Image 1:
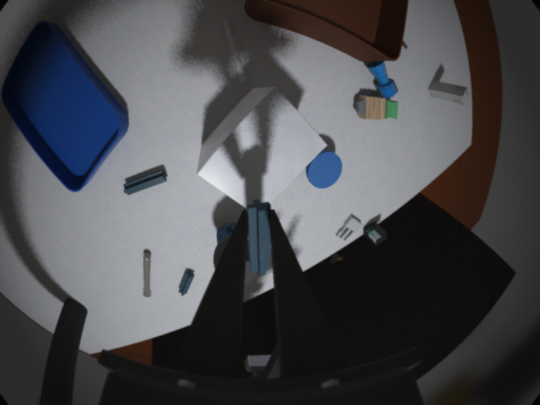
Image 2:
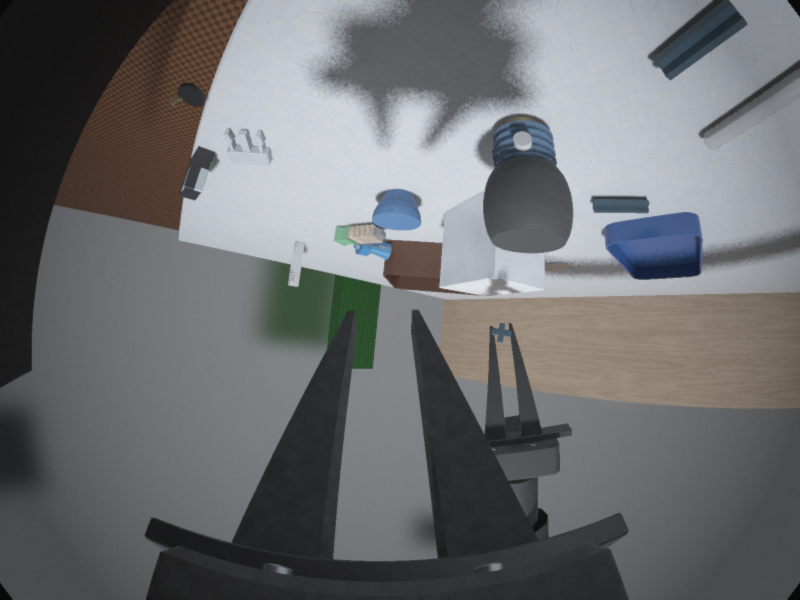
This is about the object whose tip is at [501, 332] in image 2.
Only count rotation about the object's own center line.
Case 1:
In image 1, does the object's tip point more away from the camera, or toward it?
away
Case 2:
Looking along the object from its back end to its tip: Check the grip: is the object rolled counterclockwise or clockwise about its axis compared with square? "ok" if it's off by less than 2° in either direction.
counterclockwise
